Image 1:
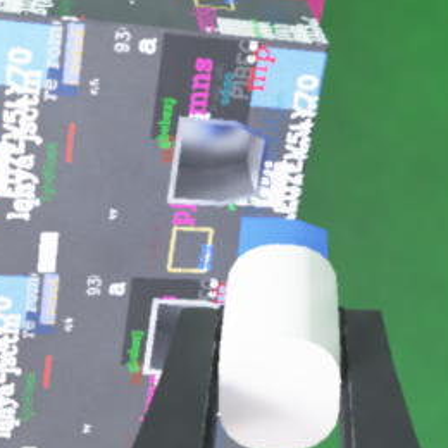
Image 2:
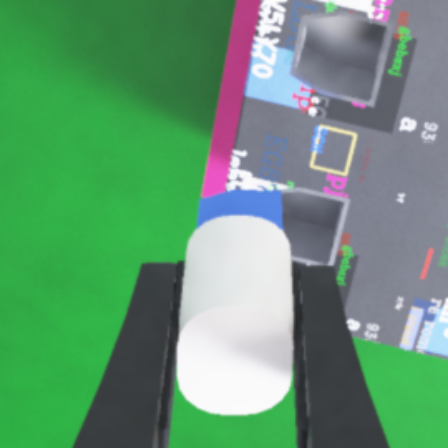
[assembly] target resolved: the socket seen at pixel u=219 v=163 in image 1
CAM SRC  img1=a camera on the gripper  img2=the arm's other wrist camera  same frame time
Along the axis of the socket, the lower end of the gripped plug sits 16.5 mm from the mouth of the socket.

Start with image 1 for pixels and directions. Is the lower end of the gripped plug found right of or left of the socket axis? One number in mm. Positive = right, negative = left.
7.1
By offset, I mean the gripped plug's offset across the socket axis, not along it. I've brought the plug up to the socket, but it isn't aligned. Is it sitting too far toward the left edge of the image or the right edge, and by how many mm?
The right edge, 7.1 mm
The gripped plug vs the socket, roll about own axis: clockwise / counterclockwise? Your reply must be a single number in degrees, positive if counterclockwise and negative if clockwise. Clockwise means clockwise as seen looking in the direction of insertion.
8
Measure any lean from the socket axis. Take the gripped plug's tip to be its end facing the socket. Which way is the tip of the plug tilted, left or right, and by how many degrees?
Right, 10 degrees
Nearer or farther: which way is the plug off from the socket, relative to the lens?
Farther
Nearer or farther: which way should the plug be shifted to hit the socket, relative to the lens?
Nearer
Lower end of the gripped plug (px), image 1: (283, 255)
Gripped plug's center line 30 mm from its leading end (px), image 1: (280, 366)
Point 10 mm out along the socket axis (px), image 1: (225, 189)
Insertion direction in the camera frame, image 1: [-0.22, -0.40, 0.89]
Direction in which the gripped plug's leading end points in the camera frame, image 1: [-0.05, -0.42, 0.91]
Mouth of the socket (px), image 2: (300, 225)
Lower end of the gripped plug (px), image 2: (239, 224)
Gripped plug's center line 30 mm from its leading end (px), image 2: (236, 332)
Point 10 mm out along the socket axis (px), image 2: (293, 254)
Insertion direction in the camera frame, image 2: [0.12, -0.42, 0.90]
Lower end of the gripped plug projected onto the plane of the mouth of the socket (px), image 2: (255, 177)
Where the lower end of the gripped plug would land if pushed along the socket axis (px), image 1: (270, 207)
